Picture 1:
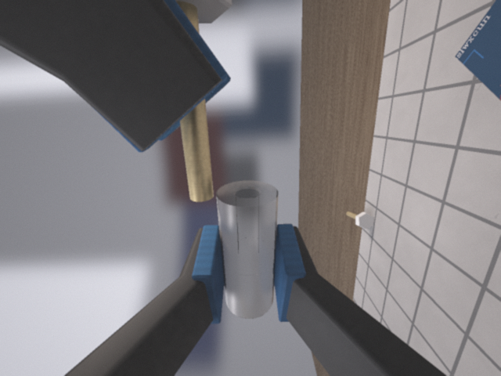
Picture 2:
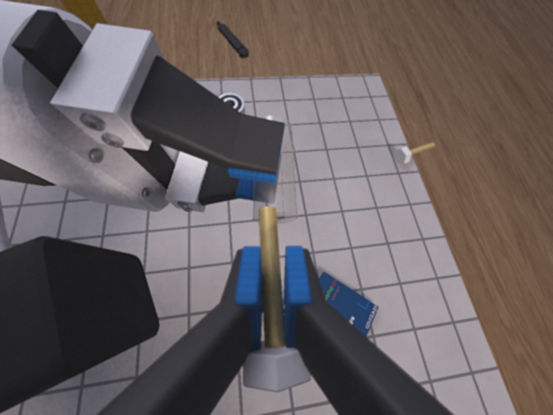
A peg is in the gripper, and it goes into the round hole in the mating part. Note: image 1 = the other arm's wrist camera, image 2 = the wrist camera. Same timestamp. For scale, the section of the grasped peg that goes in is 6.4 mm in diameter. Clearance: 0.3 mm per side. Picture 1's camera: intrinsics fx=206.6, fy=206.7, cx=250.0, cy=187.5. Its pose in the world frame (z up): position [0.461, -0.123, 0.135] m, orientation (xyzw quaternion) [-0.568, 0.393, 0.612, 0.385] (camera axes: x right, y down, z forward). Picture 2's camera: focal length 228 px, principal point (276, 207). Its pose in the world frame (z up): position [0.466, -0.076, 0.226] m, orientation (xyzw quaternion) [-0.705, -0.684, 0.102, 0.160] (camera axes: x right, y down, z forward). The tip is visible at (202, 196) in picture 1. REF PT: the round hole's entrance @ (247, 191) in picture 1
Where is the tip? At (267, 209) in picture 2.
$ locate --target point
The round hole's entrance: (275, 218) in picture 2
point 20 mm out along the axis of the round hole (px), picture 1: (245, 120)
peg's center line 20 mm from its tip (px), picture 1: (193, 121)
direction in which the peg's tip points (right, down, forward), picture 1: [0.01, 0.93, 0.37]
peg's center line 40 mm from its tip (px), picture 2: (274, 338)
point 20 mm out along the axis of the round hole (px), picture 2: (276, 269)
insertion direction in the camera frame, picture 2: [-0.03, -0.95, 0.32]
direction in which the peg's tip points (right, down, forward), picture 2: [-0.07, -0.95, 0.32]
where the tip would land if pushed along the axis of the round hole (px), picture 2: (267, 208)
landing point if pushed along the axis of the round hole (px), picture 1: (202, 197)
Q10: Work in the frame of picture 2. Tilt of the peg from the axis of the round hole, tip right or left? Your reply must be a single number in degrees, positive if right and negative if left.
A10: -2
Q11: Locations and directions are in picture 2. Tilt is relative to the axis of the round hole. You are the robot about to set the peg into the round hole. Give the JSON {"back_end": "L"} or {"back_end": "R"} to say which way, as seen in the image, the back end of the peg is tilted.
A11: {"back_end": "R"}
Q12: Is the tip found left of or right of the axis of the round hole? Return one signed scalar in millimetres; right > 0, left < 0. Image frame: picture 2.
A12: -3
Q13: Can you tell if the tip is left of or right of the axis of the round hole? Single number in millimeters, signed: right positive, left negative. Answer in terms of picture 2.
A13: -3
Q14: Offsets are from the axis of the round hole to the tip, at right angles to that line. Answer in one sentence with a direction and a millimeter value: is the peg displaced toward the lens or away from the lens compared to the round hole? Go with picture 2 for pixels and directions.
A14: It is displaced 13 mm toward the lens.
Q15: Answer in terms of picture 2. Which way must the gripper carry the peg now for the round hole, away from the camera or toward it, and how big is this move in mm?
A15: Away from the camera, 13 mm.
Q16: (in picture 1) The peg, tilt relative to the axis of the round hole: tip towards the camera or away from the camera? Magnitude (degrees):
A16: towards, 2 degrees
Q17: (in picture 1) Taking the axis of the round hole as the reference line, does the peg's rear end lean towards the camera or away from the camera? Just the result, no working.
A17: away
